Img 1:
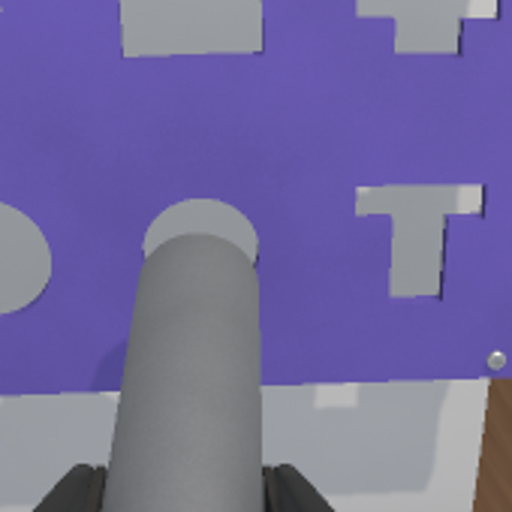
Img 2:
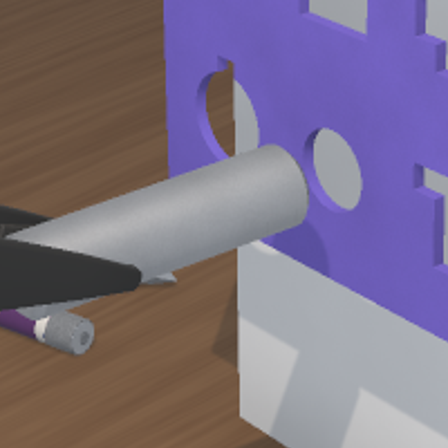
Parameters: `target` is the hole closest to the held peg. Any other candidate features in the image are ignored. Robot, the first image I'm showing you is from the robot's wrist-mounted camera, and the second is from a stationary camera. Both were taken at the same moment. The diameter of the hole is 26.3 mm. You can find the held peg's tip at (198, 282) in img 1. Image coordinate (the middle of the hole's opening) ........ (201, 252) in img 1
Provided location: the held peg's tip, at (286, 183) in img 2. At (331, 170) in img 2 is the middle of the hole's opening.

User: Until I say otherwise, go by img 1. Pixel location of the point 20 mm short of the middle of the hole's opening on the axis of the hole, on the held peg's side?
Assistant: (202, 292)
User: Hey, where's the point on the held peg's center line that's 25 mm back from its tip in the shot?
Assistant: (194, 345)
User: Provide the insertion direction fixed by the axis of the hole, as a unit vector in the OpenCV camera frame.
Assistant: [0.00, -0.56, 0.83]
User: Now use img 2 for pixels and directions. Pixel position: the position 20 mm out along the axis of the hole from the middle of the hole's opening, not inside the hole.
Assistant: (278, 189)
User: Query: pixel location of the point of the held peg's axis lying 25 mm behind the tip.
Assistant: (216, 208)
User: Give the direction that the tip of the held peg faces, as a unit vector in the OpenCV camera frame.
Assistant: [0.89, -0.30, 0.34]
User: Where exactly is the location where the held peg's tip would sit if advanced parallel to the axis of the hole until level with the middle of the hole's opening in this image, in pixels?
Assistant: (330, 168)
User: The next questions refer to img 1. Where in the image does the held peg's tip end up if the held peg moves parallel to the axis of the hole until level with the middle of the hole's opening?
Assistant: (197, 249)
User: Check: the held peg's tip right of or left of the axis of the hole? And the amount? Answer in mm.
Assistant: 1 mm left
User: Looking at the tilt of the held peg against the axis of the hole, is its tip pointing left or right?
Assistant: Right
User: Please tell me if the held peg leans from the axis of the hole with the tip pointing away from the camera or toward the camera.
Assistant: Toward
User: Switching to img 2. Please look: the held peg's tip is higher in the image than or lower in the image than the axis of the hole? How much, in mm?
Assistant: 1 mm higher
